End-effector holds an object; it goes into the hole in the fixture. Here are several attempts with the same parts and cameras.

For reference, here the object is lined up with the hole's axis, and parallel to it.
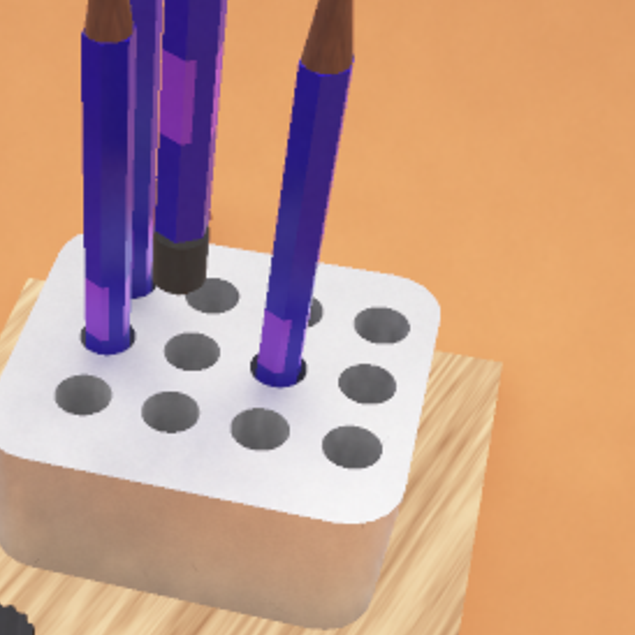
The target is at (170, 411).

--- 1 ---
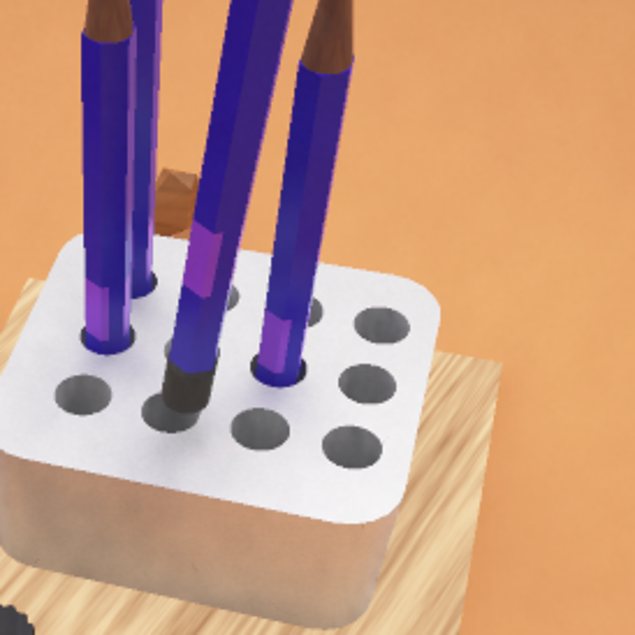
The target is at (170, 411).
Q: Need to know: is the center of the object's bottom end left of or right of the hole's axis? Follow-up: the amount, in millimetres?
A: Right, 2.5 mm
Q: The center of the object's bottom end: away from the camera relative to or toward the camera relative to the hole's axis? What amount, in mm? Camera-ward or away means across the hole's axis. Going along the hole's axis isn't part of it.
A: Toward, 0.4 mm
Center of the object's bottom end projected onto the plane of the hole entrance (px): (183, 413)

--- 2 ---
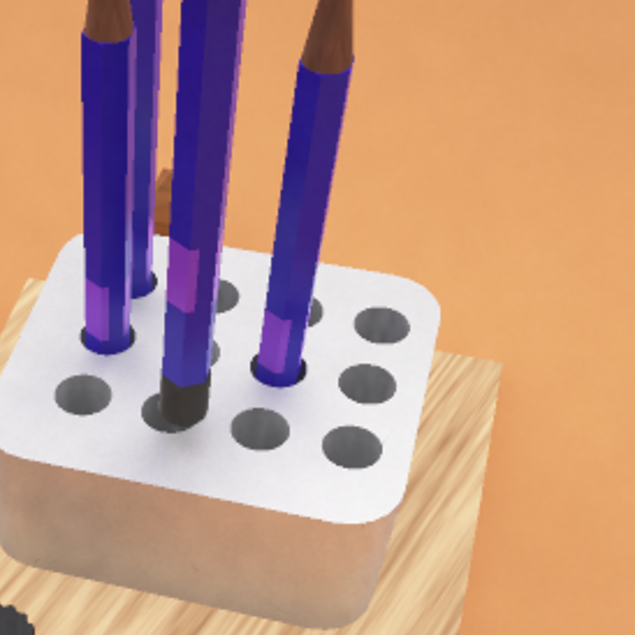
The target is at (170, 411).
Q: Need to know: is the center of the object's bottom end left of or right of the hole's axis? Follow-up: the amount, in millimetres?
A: Right, 2.4 mm
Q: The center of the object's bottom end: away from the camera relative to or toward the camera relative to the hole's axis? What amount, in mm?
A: Toward, 1.8 mm
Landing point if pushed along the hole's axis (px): (182, 419)

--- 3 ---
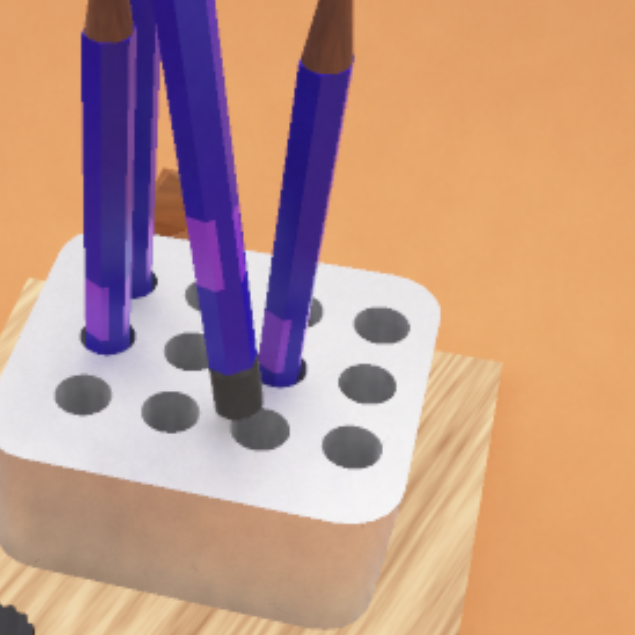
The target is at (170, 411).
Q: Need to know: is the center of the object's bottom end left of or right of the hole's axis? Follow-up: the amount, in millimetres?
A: Right, 13.0 mm
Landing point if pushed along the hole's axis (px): (239, 412)

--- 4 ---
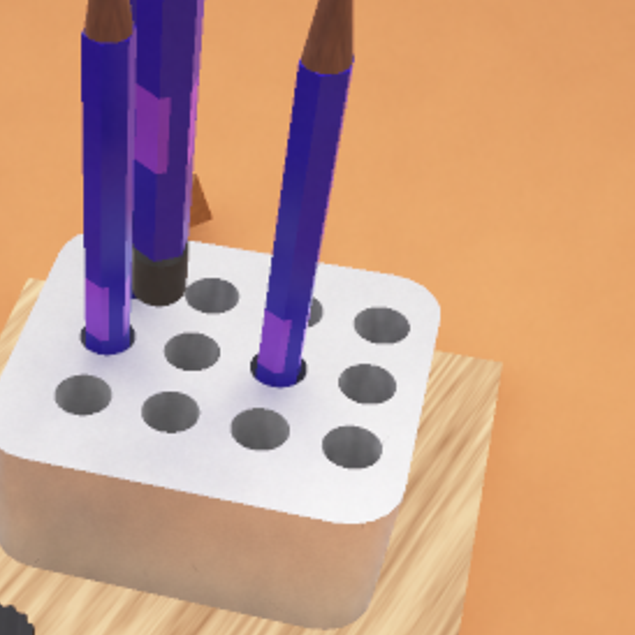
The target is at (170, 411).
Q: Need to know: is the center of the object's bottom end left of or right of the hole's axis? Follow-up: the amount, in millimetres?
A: Left, 3.2 mm
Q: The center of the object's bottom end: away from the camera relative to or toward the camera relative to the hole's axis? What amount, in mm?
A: Toward, 2.8 mm
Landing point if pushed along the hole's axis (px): (152, 421)

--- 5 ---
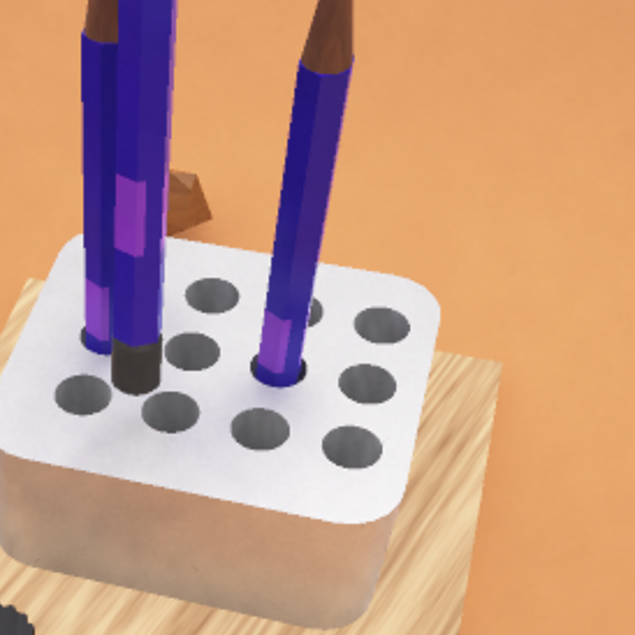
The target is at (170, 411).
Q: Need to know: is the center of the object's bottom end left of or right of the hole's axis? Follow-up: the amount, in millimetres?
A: Left, 6.7 mm
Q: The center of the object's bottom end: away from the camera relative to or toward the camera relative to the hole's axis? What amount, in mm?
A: Away, 0.2 mm
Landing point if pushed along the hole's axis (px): (135, 410)

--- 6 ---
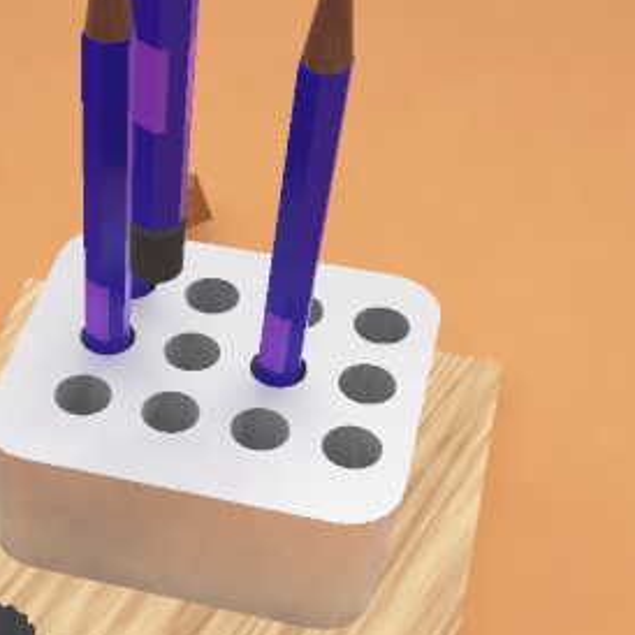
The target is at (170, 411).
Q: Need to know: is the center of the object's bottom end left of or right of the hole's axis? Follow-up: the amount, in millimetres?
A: Left, 3.9 mm
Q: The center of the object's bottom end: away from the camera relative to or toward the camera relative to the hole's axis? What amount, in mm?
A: Away, 2.6 mm
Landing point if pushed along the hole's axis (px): (150, 401)

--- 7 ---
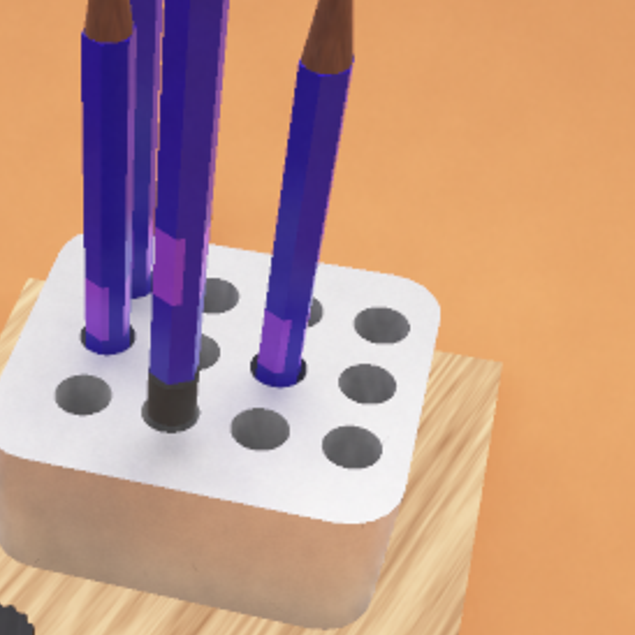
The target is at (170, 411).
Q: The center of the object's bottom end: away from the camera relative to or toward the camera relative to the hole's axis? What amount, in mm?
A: Toward, 4.7 mm
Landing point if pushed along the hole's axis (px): (170, 429)
